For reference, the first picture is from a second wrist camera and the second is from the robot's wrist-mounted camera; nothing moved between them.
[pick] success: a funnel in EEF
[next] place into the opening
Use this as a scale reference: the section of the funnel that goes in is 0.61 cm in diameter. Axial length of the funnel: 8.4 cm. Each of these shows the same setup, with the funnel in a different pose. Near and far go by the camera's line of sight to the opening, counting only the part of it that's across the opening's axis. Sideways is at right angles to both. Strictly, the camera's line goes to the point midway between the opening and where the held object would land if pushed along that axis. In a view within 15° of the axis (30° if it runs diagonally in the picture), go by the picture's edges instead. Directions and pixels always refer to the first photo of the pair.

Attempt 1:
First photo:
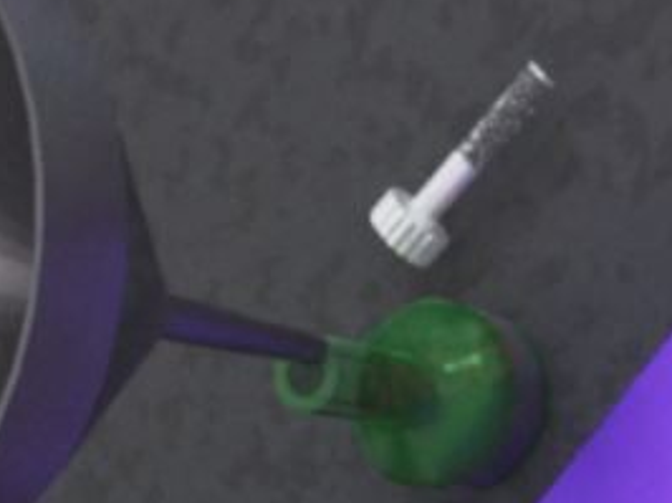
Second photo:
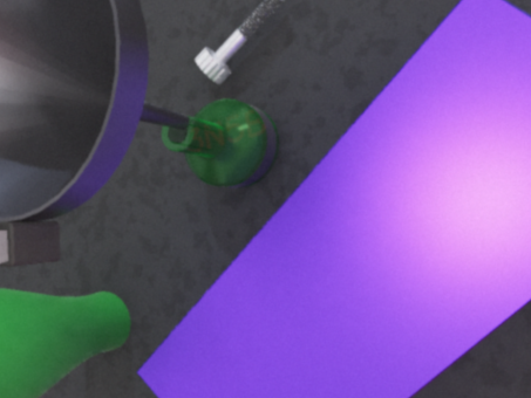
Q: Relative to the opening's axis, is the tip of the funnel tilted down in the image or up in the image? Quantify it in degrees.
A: 0°
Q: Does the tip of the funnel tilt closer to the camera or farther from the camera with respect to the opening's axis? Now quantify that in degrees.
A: 0°

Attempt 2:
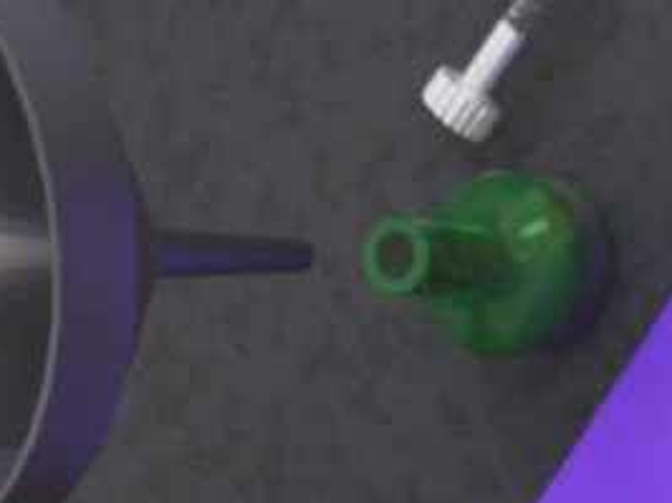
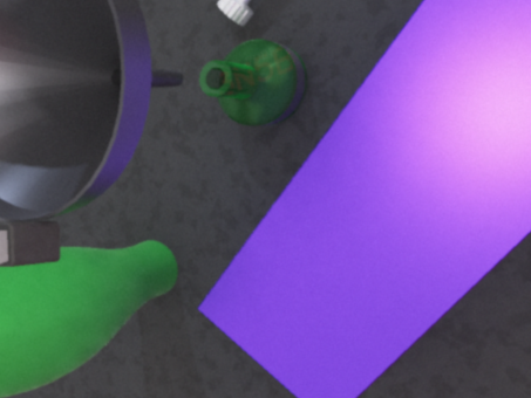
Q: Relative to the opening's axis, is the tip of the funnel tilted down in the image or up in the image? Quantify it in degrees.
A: up, 2°
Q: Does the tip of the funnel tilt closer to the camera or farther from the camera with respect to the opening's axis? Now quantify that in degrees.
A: farther, 2°

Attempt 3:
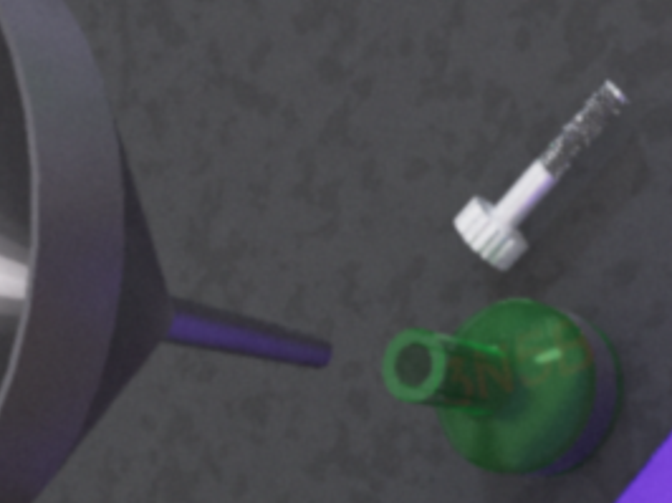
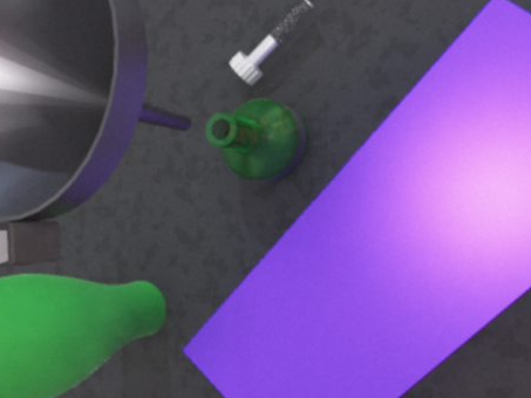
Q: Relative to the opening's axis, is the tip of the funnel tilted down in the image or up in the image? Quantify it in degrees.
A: 0°
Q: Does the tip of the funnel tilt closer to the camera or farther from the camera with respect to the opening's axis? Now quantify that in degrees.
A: closer, 1°

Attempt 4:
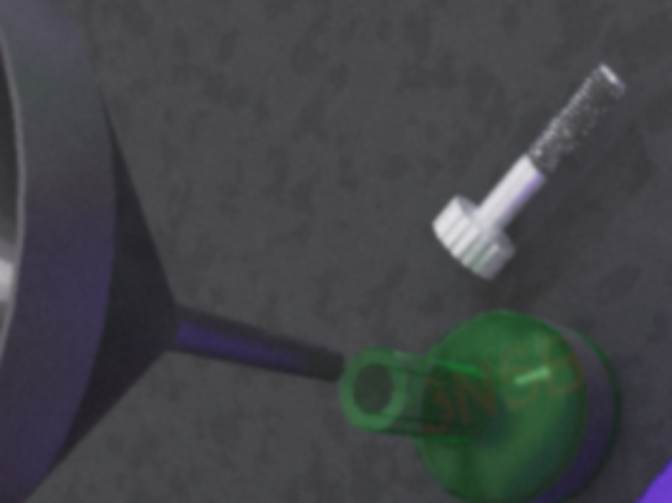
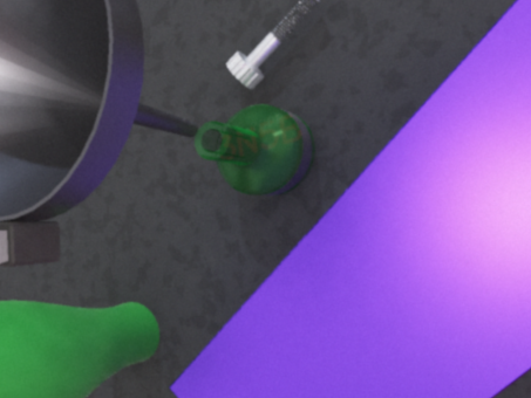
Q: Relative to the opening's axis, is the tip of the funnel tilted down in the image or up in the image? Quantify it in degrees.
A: down, 2°
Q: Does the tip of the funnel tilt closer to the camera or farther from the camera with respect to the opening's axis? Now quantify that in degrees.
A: closer, 1°

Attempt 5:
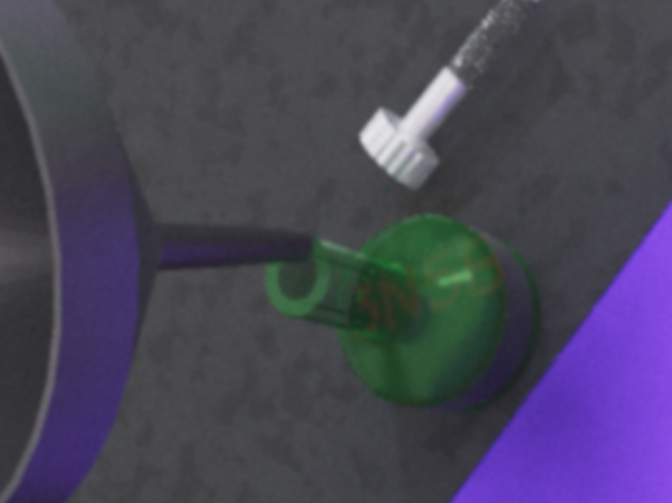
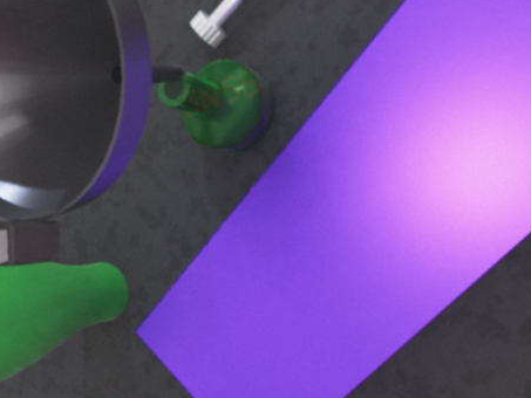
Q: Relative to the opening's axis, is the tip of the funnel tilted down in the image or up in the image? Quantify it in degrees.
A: up, 10°
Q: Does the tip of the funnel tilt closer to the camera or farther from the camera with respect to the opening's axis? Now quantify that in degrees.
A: farther, 5°

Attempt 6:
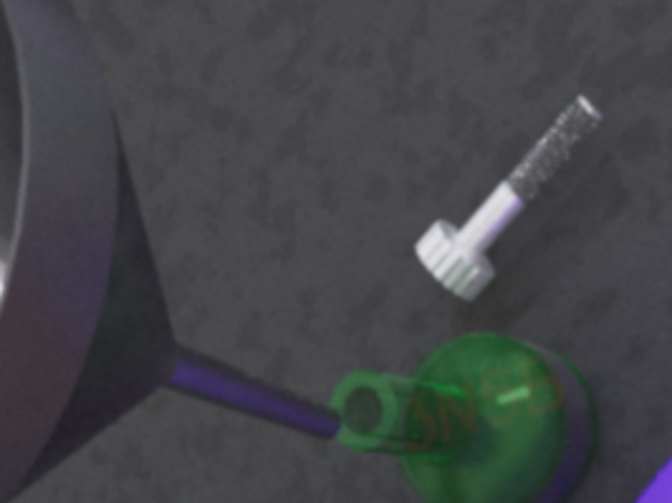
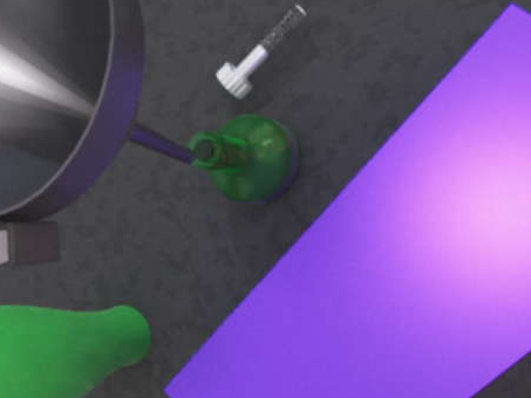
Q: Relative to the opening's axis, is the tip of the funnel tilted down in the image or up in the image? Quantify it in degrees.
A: down, 8°
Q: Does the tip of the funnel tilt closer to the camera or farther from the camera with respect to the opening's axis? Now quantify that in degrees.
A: closer, 4°
